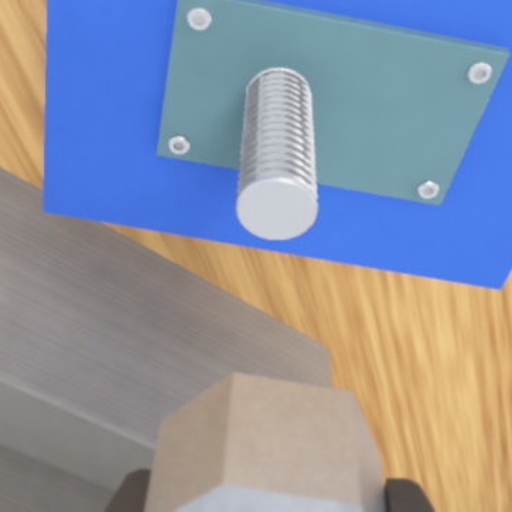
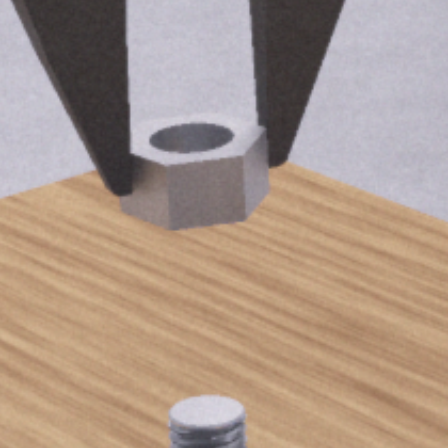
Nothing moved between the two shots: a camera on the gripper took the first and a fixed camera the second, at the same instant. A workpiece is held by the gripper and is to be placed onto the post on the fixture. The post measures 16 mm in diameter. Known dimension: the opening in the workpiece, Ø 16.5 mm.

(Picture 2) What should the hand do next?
It's lined up and straight, so slide it straight on.
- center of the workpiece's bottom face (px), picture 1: [271, 436]
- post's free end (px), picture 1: [276, 211]
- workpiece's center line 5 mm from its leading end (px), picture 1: [270, 473]
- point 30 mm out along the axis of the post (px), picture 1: [273, 344]
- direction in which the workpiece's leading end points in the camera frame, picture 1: [0.06, -0.57, 0.82]
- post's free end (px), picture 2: [206, 410]
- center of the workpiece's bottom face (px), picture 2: [195, 203]
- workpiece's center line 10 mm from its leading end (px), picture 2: [192, 155]
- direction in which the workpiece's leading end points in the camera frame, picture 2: [0.10, 0.90, 0.43]
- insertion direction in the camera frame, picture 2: [0.10, 0.91, 0.41]
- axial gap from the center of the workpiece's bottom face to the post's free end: 44.5 mm
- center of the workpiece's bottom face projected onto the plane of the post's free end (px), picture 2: [206, 410]
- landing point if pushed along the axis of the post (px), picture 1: [276, 211]
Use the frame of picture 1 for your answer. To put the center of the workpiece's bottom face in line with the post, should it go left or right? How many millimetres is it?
0.0 mm
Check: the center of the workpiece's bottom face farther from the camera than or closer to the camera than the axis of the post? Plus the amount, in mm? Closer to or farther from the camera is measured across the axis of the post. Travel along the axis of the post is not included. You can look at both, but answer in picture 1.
0.0 mm
